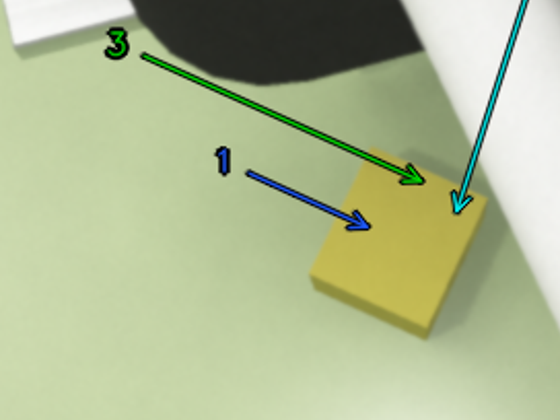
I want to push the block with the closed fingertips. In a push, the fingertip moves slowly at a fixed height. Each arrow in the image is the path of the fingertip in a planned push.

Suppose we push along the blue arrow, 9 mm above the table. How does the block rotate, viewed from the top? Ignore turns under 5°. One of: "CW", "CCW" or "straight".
straight
